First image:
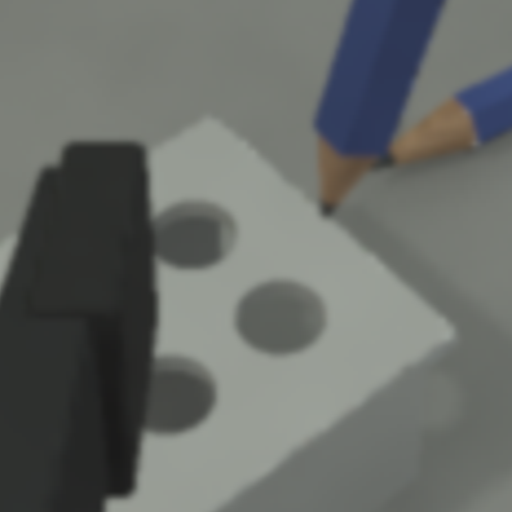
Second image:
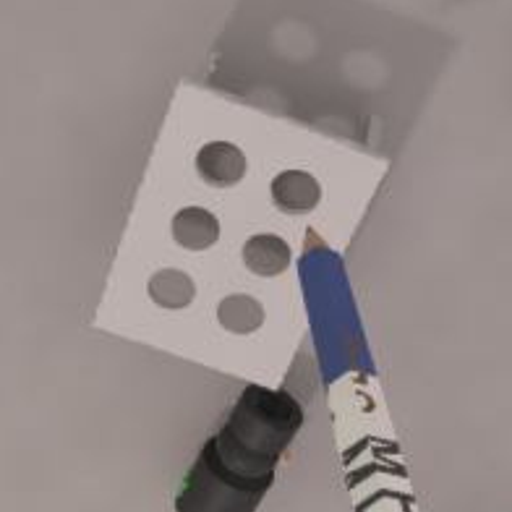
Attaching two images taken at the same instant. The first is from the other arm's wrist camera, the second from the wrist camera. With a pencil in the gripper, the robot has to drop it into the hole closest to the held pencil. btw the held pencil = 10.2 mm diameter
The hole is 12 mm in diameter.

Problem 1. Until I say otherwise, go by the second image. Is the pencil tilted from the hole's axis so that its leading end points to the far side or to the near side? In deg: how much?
3.5° to the far side
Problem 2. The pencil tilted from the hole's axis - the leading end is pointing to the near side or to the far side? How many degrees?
3.5° to the far side
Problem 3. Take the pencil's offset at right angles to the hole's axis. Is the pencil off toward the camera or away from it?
toward
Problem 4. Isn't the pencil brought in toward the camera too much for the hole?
Yes
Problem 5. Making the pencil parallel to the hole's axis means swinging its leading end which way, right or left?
right
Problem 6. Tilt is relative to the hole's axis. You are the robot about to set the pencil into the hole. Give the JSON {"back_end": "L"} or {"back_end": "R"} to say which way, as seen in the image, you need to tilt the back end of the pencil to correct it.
{"back_end": "L"}
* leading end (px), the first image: [324, 215]
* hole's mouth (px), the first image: [280, 316]
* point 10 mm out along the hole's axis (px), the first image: [279, 268]
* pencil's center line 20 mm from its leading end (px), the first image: [360, 113]
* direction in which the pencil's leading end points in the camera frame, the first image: [-0.21, 0.60, 0.77]
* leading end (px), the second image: [309, 227]
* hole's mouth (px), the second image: [294, 192]
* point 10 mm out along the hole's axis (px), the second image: [289, 212]
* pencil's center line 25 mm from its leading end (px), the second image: [324, 284]
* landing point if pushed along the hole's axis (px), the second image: [318, 186]
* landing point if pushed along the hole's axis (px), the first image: [324, 321]
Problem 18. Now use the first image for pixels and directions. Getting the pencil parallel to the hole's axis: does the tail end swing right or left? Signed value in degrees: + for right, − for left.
-11.3
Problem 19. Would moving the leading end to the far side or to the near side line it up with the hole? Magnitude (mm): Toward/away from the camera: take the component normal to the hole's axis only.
0.8 mm to the far side
